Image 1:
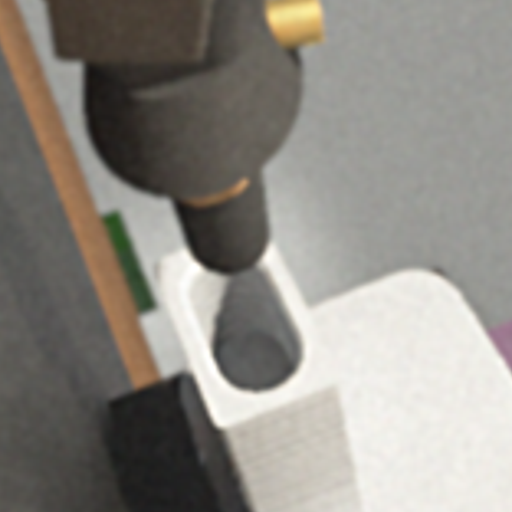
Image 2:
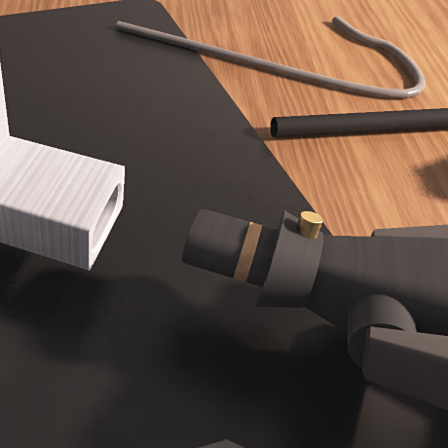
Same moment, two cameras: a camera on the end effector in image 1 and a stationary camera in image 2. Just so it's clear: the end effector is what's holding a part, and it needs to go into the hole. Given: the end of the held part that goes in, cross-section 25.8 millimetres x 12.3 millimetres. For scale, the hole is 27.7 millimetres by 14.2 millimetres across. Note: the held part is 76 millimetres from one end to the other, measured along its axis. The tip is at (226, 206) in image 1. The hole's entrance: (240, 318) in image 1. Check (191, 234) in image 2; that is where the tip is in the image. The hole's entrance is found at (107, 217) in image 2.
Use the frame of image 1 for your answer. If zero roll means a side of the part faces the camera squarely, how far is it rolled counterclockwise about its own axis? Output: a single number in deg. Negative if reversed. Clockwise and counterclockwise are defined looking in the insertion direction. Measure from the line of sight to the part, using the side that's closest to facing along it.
-8
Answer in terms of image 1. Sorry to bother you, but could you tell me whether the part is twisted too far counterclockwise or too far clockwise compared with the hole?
Clockwise
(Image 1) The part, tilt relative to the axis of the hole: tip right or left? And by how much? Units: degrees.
0°
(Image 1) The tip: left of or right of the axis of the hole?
Right
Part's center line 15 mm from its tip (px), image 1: (207, 141)
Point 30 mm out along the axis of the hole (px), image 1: (206, 210)
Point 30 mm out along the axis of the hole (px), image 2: (190, 241)
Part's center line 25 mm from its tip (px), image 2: (265, 256)
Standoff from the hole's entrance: 30 mm
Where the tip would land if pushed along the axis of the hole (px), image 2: (108, 210)
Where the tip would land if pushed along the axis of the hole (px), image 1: (257, 314)
